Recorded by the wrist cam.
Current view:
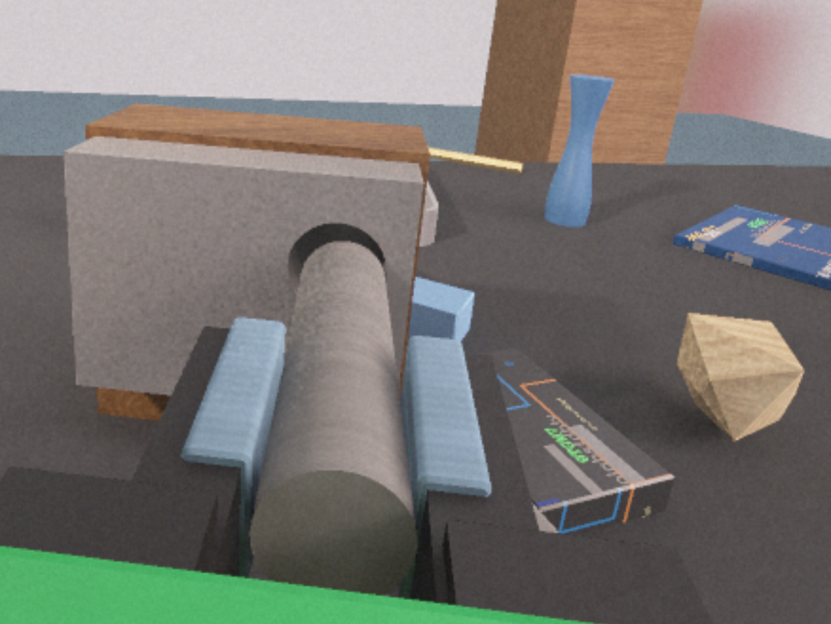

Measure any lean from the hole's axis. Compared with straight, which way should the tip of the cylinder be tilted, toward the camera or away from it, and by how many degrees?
Toward the camera, 2°

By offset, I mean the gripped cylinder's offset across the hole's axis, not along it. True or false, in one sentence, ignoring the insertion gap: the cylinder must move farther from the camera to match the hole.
False, it must not move farther from the camera.

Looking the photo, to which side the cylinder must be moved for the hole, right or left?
Left

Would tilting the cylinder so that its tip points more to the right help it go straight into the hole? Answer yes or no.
yes
